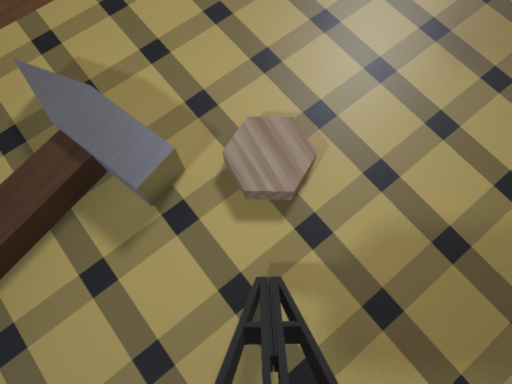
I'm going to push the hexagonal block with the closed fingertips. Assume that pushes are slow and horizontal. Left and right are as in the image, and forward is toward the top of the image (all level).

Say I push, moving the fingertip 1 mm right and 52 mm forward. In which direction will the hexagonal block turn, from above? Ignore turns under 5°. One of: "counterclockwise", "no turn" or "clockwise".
no turn

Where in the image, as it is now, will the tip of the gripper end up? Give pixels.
[270, 175]
